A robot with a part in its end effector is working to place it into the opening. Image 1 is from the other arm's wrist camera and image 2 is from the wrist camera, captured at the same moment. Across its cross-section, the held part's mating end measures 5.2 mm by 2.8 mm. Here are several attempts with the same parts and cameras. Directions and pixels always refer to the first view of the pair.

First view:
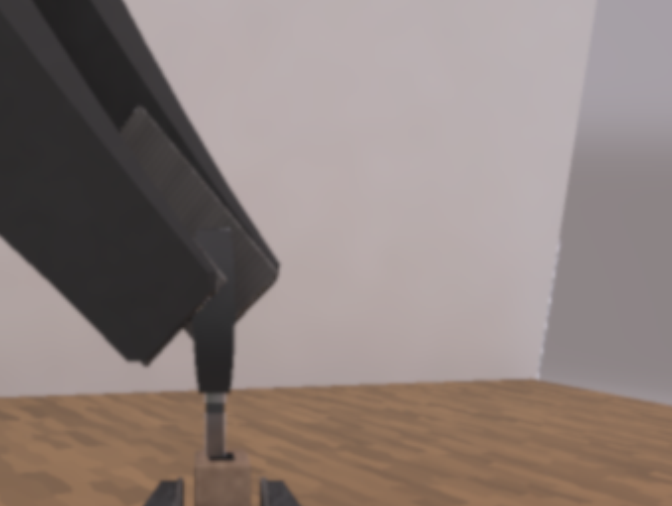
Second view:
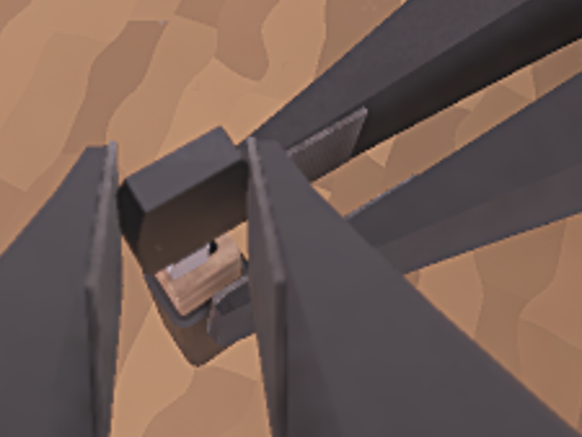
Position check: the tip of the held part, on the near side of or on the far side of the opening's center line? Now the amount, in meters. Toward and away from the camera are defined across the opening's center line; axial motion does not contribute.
0.0015 m to the far side

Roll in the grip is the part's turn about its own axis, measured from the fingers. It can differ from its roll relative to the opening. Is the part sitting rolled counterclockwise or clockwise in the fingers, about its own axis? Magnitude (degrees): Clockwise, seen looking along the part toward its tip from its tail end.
29 deg counterclockwise

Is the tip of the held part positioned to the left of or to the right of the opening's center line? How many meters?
0.0008 m left

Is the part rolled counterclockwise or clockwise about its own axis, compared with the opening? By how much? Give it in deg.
2 deg clockwise

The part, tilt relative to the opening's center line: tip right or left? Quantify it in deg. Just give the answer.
0 deg

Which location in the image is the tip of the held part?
(215, 452)

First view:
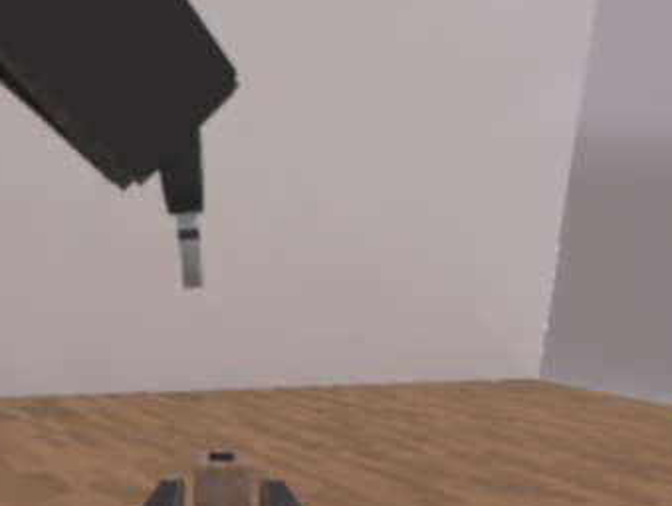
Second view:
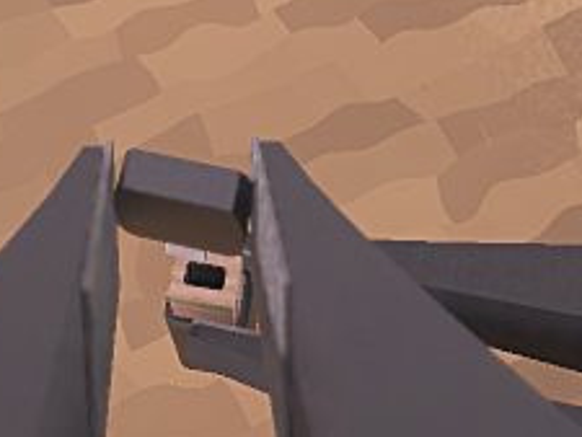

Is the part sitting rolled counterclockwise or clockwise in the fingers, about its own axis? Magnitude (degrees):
14 deg clockwise

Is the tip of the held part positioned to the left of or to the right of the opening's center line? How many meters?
0.0036 m left

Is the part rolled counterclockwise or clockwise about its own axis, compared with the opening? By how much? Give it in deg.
2 deg clockwise

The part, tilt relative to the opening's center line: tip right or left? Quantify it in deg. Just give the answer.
5 deg right

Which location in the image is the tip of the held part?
(194, 286)

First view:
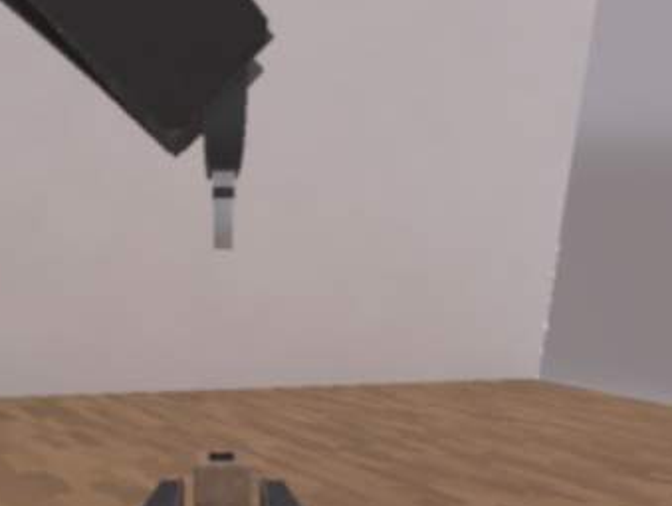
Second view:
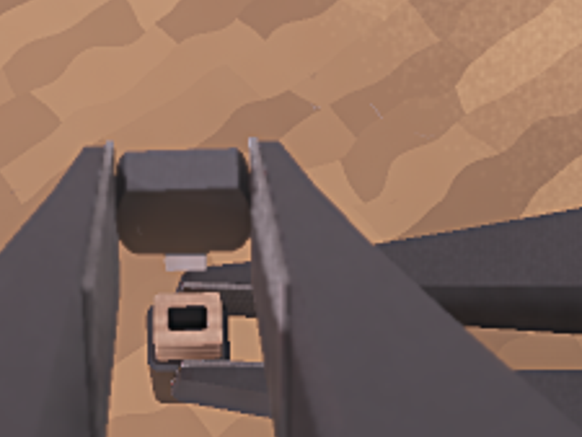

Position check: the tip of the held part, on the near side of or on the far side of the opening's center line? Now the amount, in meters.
0.0000 m

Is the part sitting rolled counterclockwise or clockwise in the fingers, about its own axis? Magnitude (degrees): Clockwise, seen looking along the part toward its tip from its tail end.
0 deg

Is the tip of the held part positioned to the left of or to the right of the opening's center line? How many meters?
0.0003 m right

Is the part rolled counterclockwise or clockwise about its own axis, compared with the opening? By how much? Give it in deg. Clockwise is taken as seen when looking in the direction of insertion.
0 deg

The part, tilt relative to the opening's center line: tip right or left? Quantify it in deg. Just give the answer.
0 deg

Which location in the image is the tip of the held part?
(223, 248)

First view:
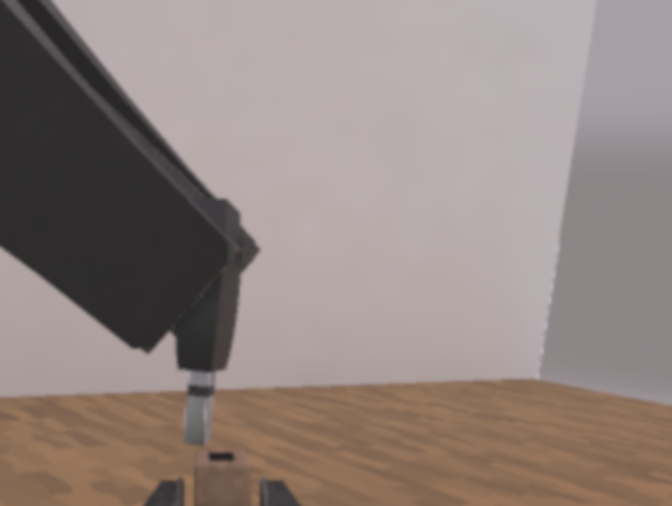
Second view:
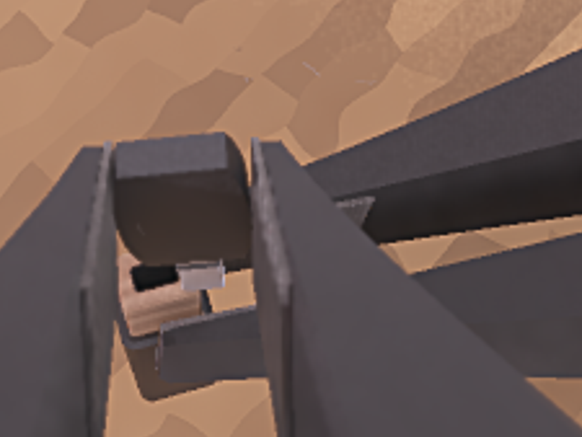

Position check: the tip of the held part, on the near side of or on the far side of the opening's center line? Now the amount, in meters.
0.0057 m to the near side

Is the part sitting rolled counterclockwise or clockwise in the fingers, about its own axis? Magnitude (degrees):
1 deg counterclockwise

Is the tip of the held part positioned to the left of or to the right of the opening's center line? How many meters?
0.0034 m left

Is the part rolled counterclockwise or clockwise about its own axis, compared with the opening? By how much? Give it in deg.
12 deg clockwise

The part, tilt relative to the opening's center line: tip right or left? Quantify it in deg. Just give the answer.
5 deg left

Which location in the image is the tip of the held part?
(196, 442)
